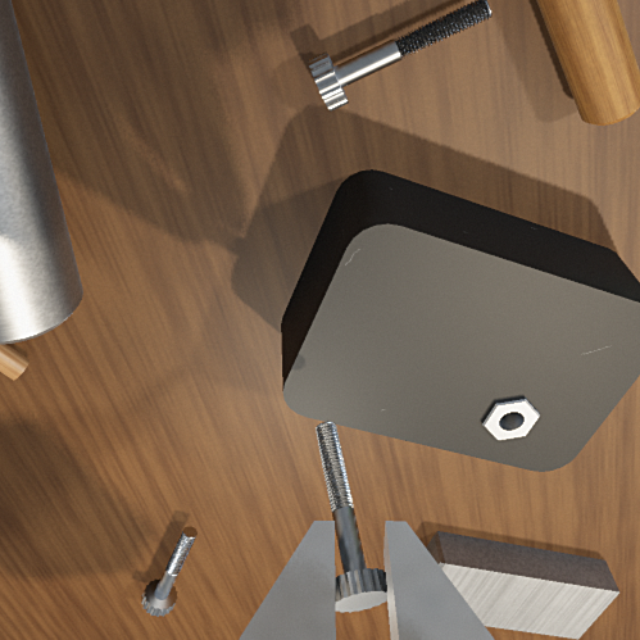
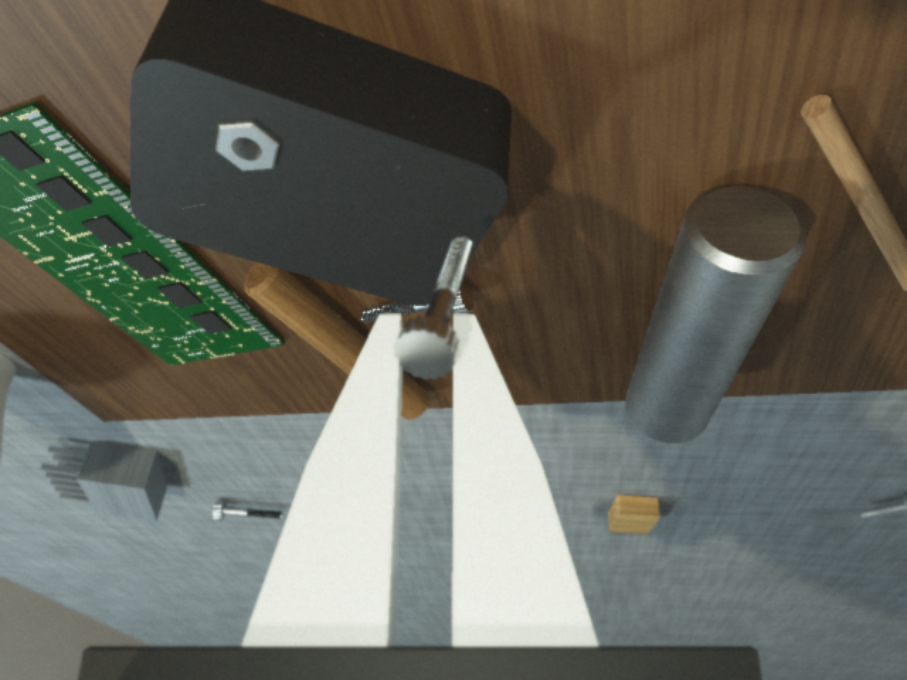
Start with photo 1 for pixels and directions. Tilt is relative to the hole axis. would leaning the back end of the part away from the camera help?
no
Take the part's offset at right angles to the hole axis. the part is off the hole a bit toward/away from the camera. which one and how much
toward, 20.8 mm
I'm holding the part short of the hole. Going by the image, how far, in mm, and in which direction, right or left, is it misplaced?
35.4 mm, left
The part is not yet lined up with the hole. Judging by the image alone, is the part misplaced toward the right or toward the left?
Toward the left
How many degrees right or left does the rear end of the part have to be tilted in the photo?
2.1° left.
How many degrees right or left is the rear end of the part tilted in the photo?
2.1° right.
